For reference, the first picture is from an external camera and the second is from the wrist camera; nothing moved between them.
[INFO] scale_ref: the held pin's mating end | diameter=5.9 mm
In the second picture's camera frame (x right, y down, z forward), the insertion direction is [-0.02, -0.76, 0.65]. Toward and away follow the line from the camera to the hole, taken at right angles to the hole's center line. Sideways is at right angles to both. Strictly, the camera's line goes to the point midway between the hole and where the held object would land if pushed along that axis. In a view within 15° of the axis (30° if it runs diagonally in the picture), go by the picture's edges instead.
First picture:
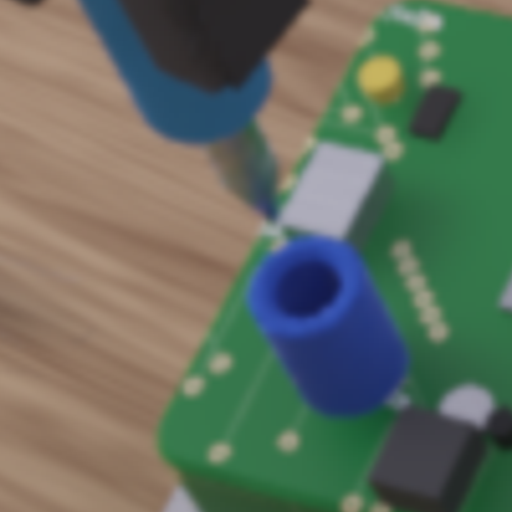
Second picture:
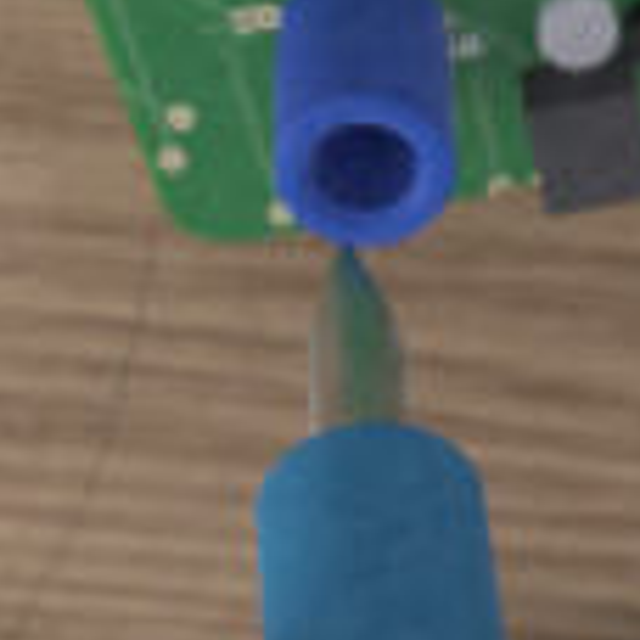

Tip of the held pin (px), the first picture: [274, 220]
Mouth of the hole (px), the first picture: [305, 284]
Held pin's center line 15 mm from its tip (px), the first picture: [231, 136]
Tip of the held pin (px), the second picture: [344, 246]
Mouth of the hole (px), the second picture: [365, 176]
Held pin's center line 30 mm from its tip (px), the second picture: [379, 589]
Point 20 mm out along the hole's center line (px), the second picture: [369, 375]
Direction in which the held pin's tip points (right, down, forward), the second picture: [-0.08, -0.76, 0.64]
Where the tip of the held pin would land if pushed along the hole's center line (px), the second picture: [343, 161]
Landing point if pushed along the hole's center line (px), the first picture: [302, 269]

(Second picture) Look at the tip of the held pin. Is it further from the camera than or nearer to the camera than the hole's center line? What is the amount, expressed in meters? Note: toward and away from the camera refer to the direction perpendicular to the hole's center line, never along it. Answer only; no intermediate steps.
Nearer, 0.0012 m

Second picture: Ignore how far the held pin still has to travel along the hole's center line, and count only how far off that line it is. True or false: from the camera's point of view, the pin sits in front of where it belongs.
True

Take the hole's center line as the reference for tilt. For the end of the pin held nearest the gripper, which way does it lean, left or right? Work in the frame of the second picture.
right

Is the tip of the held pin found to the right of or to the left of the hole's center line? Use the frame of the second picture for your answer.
Left

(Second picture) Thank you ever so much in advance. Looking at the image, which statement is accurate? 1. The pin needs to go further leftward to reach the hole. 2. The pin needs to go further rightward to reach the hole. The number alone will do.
2

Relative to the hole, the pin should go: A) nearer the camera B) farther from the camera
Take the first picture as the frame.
A

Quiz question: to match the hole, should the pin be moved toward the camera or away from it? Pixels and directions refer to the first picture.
Toward it
